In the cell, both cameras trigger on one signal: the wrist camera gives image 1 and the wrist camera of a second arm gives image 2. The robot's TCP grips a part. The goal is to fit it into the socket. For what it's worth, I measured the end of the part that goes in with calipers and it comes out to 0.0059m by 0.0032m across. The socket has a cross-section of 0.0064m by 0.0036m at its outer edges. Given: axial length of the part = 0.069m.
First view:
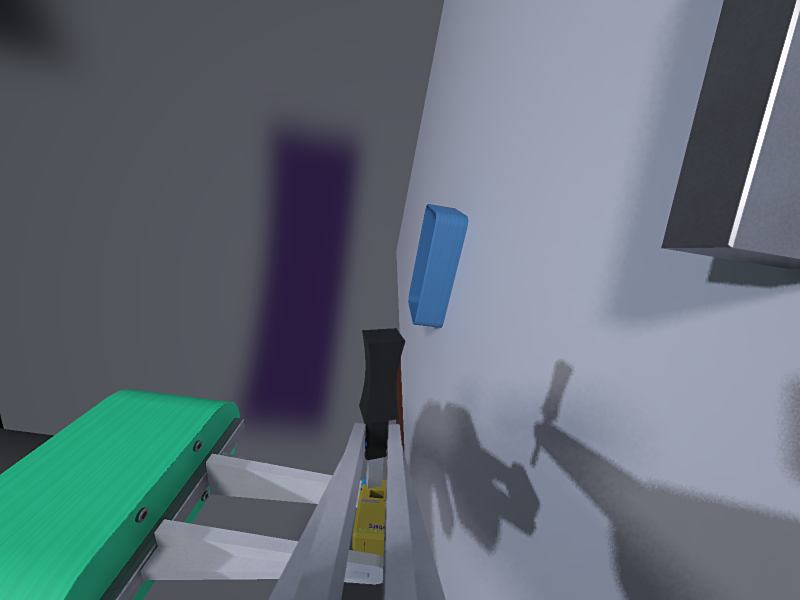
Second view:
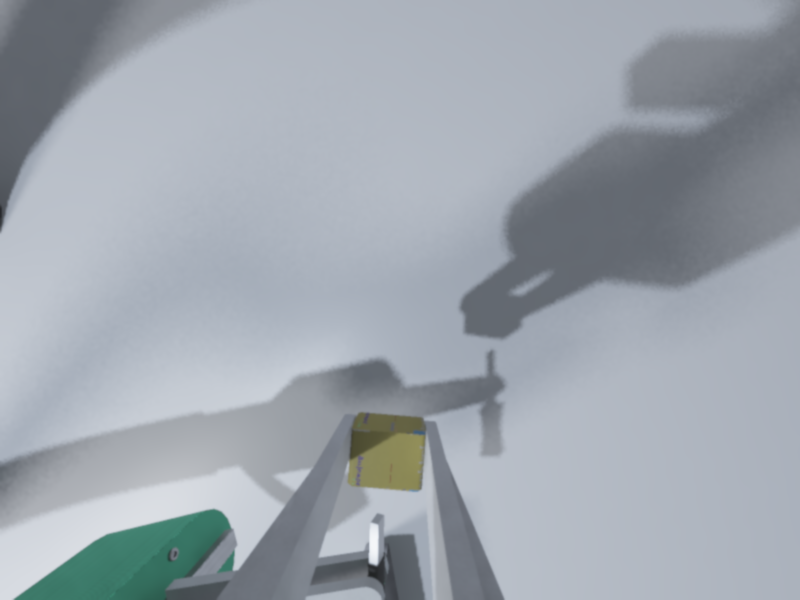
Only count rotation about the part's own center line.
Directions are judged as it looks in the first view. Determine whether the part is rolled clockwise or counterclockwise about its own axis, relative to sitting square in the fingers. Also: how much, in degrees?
17 deg counterclockwise
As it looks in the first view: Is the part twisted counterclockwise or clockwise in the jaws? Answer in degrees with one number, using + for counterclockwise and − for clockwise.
17
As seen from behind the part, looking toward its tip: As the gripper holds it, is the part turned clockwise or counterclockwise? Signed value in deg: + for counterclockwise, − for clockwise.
17
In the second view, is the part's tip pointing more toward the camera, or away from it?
toward
